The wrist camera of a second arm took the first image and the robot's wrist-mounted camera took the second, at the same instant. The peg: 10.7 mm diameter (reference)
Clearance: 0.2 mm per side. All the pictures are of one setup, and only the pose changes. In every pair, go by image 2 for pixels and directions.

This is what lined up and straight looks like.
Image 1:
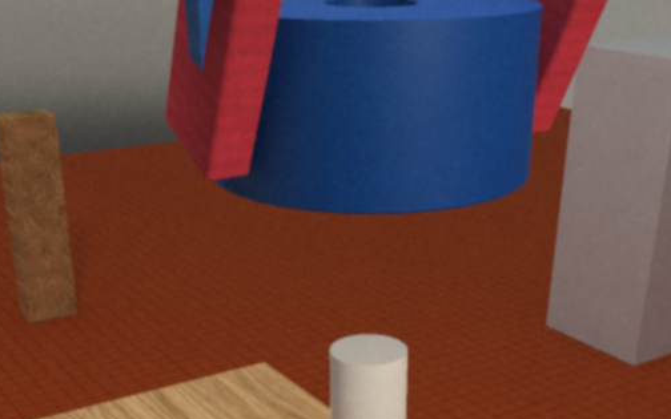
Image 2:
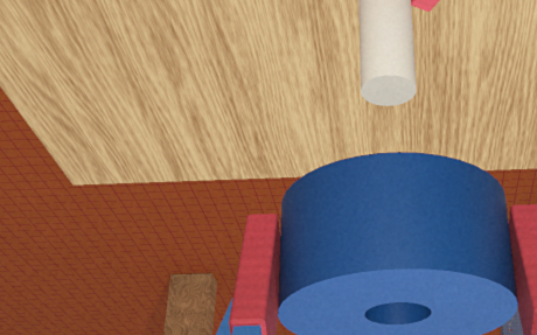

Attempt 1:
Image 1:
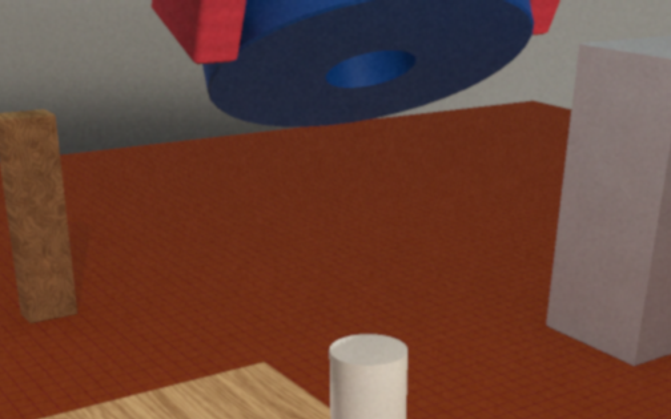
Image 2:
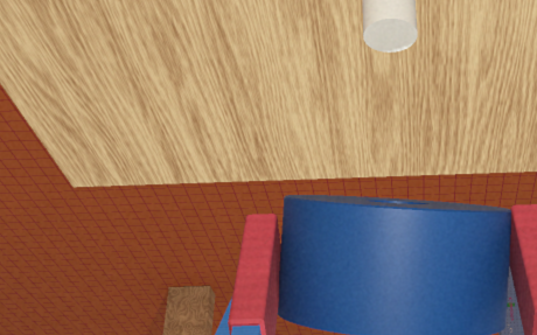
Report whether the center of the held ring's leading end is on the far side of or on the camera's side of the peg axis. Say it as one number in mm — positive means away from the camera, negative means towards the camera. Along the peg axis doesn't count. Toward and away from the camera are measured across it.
-0.1
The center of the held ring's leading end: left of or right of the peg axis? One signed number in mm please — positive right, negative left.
0.0
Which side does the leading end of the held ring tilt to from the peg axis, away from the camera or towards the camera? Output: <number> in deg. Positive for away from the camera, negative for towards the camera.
-29

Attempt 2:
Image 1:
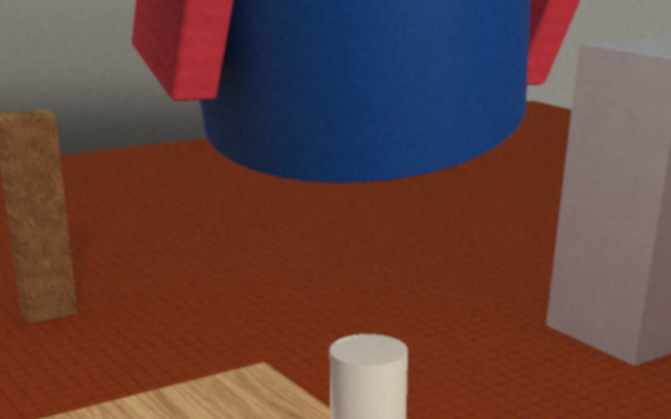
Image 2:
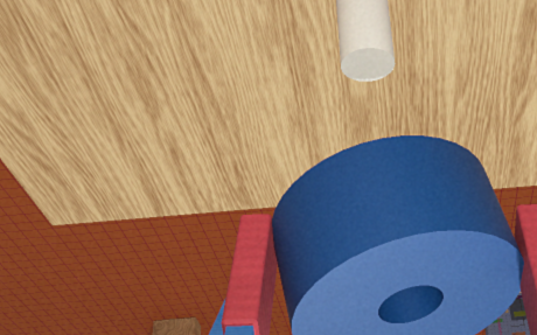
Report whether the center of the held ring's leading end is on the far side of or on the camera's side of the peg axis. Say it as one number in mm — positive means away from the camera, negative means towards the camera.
+1.5
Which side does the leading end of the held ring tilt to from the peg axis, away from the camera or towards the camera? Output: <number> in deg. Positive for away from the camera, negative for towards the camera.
+8

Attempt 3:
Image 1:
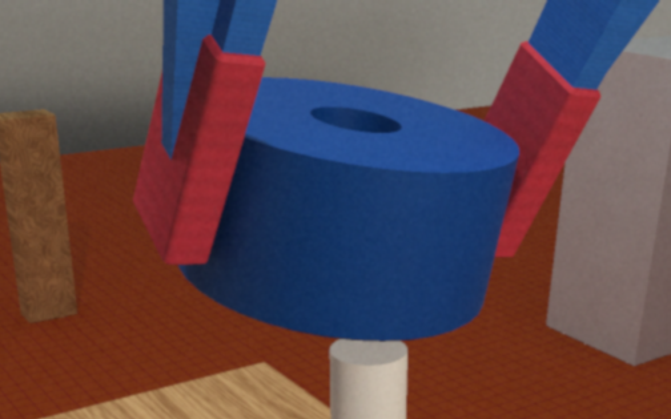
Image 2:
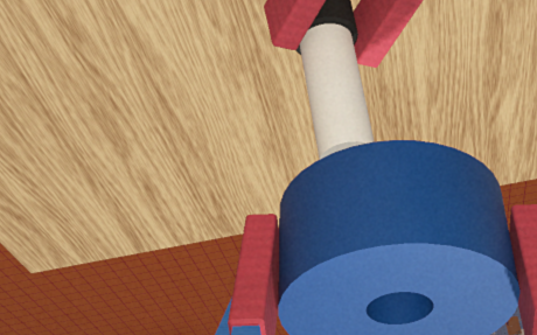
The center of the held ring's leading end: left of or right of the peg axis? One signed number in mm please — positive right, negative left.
+5.8
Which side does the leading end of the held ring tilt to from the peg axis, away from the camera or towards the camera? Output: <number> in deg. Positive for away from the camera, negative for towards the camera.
+7

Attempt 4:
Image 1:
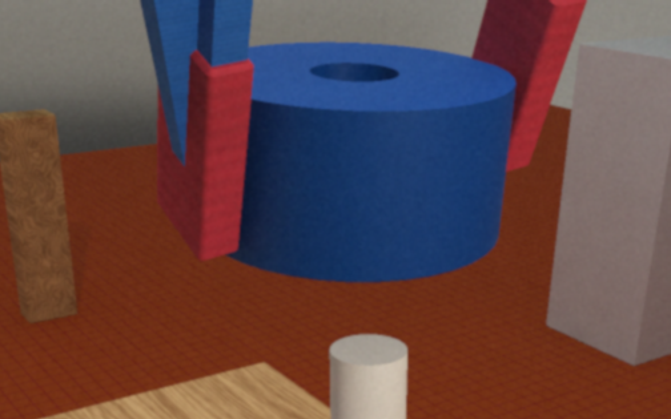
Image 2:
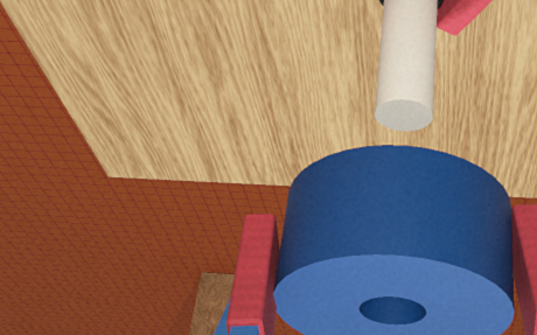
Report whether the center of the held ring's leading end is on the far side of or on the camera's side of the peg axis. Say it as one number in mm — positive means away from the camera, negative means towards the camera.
+4.8
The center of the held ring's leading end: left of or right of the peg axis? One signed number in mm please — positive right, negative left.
+0.2
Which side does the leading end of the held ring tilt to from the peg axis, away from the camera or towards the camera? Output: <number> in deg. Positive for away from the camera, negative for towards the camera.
+4
